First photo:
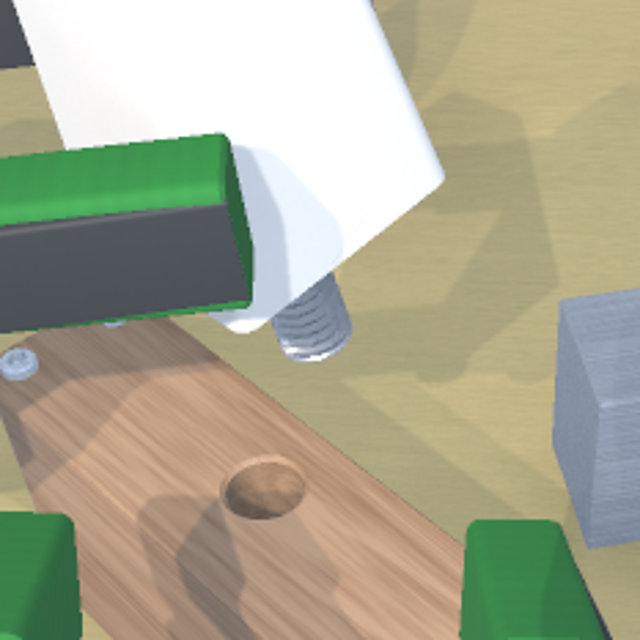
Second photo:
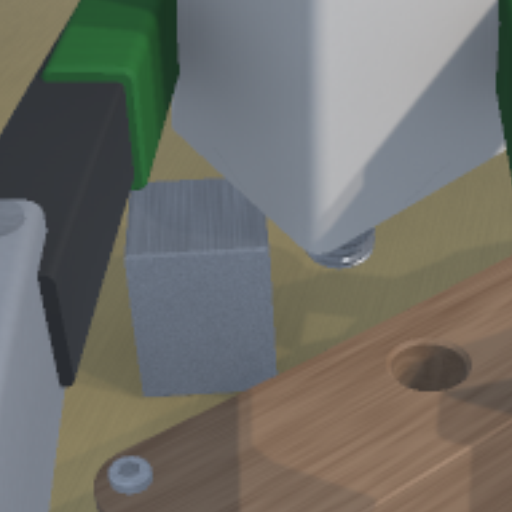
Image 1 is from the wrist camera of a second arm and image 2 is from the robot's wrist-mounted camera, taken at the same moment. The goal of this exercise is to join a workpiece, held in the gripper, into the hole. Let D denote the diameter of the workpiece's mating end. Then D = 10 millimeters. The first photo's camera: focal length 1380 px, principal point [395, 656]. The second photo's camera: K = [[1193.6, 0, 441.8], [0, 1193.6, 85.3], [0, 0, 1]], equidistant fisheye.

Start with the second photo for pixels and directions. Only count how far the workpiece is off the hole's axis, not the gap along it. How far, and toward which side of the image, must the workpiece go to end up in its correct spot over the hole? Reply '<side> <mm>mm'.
right 12mm

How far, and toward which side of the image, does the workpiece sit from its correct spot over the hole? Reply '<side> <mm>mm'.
left 12mm

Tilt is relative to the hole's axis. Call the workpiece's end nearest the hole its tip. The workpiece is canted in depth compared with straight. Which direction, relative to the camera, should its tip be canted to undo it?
Toward the camera

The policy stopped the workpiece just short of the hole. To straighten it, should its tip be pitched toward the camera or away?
Its tip should be pitched toward the camera.

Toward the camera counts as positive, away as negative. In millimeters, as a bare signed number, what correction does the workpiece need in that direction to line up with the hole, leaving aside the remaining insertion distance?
8
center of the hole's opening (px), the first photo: [264, 486]
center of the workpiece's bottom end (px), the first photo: [317, 338]
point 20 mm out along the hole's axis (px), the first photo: [243, 371]
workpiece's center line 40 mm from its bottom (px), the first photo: [207, 57]
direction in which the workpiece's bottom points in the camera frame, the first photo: [0.25, 0.58, 0.78]
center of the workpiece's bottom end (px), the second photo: [339, 245]
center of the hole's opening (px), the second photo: [428, 363]
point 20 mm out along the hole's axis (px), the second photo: [432, 244]
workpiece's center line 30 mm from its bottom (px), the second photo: [336, 70]
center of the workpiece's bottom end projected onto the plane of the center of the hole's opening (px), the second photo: [341, 327]
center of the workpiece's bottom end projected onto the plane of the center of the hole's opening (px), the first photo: [327, 419]
